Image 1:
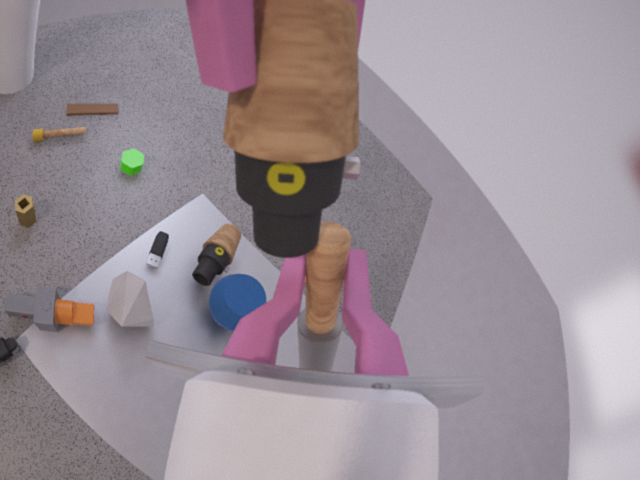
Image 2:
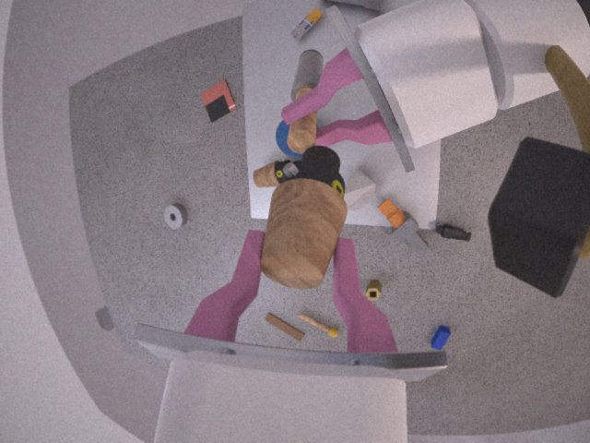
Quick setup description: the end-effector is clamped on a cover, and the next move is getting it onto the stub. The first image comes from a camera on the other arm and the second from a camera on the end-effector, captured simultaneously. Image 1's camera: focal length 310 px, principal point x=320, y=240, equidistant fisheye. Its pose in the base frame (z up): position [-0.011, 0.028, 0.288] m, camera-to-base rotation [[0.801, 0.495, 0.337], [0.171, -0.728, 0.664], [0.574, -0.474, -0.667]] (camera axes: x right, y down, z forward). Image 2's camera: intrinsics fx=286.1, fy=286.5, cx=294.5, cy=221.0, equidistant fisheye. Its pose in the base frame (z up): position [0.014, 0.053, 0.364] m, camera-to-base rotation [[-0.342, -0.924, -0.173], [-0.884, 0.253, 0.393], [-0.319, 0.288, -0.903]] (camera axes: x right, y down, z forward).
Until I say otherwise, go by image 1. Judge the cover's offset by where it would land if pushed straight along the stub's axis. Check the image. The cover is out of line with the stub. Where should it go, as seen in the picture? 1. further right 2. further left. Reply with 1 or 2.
1
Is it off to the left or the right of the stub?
left
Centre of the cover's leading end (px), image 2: x=321, y=161
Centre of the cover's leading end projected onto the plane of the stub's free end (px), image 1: x=286, y=239
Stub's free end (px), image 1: x=329, y=233
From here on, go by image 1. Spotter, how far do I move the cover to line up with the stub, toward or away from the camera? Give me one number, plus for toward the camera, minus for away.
-2.9 mm
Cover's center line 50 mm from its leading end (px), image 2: x=301, y=236
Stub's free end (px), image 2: x=301, y=144
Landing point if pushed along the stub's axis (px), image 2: x=321, y=159
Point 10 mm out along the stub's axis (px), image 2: x=299, y=155
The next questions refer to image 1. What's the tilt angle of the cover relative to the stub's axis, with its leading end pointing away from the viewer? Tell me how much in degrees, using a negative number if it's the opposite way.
-8
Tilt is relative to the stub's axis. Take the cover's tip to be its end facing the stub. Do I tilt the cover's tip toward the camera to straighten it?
No.
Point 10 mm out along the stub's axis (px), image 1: x=331, y=211
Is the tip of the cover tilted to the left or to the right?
The tip is tilted to the left.
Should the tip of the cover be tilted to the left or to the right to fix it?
The tip should be tilted to the right.
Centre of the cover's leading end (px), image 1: x=286, y=236
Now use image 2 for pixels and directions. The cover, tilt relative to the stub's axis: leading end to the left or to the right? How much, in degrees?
Right, 8°
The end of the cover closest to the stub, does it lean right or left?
It leans right.
